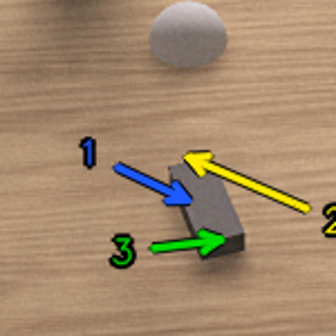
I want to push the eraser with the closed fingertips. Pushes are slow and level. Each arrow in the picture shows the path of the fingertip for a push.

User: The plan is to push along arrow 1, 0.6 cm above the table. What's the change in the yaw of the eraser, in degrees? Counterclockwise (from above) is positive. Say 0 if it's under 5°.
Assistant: -33
